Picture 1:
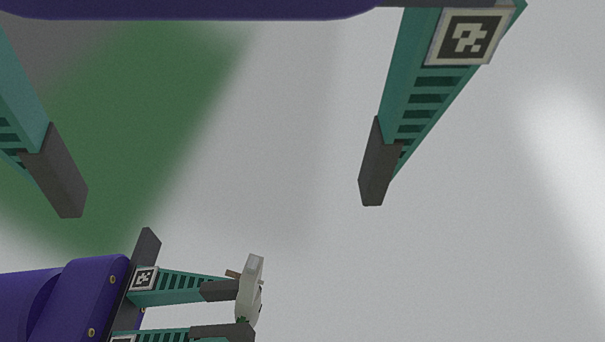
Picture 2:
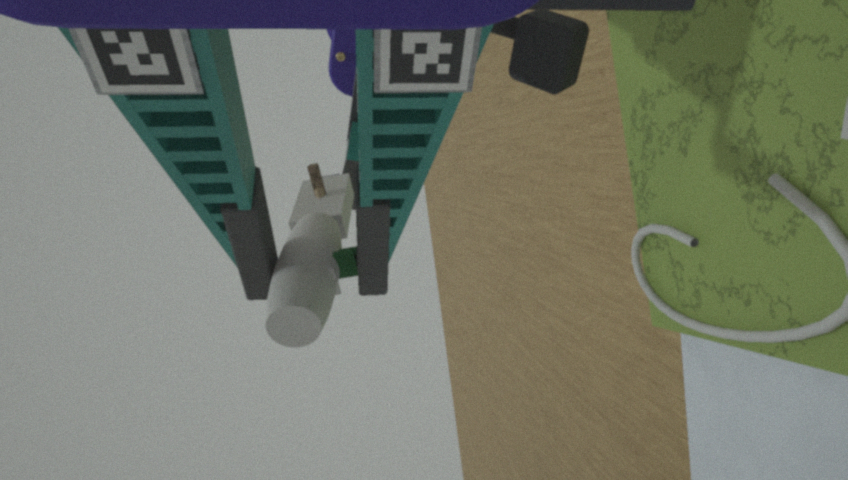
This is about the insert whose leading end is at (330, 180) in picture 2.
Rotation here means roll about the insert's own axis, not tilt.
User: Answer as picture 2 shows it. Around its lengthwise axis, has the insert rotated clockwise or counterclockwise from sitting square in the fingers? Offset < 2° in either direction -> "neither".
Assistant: counterclockwise
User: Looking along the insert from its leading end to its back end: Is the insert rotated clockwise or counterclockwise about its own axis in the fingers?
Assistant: clockwise
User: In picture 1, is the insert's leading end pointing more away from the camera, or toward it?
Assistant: toward
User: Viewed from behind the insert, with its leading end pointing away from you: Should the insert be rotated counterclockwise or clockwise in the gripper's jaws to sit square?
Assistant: clockwise
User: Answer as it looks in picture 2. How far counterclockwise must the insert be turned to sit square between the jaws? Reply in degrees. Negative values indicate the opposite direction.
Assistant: -11
